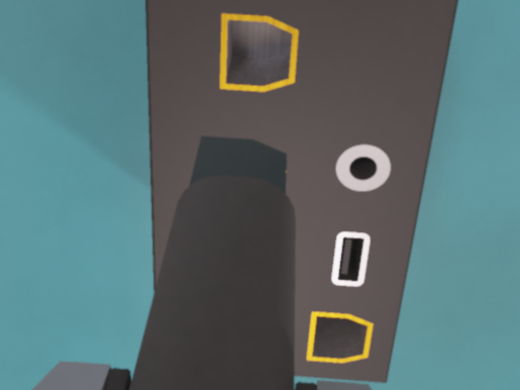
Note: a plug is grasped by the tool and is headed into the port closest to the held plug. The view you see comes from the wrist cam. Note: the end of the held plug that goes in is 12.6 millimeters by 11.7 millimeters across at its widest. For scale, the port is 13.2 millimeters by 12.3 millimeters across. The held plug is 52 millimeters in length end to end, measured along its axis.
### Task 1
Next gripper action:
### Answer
It's lined up and straight, so push it straight in.
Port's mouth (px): (258, 54)
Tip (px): (242, 177)
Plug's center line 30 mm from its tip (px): (223, 329)
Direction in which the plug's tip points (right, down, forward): [0.05, -0.50, 0.87]
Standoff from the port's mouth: 44.5 mm
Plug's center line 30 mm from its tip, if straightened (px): (222, 329)
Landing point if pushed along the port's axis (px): (259, 54)
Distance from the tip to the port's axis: 0.1 mm
